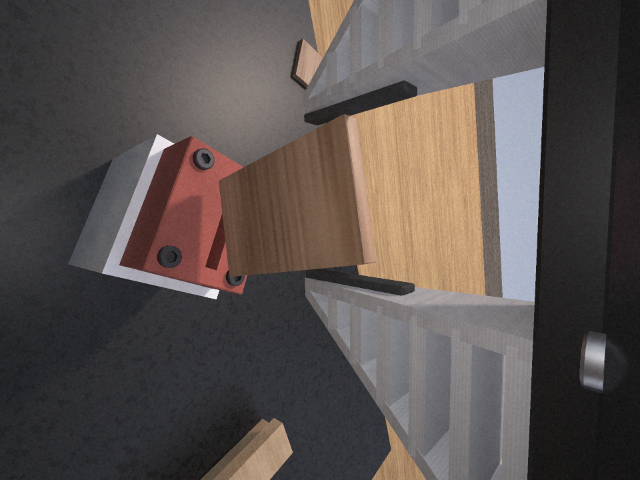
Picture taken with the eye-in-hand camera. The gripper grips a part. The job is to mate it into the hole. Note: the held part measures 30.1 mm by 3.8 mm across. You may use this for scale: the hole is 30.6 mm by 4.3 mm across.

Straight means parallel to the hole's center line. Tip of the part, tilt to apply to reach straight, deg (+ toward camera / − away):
2°
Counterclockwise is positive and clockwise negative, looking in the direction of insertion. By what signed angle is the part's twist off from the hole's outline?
+22°
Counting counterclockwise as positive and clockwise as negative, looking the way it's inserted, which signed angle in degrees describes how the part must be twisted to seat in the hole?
-22°
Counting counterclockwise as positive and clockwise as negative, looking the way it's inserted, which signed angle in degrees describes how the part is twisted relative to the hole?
22°
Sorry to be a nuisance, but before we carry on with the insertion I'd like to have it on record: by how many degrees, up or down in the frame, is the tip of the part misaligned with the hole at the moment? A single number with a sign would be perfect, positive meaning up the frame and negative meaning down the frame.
-8°
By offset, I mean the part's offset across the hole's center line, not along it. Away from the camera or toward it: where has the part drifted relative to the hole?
Toward it
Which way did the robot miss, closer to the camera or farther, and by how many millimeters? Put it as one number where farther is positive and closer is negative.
-4 mm
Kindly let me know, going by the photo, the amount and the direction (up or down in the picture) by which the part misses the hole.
Down, 1 mm
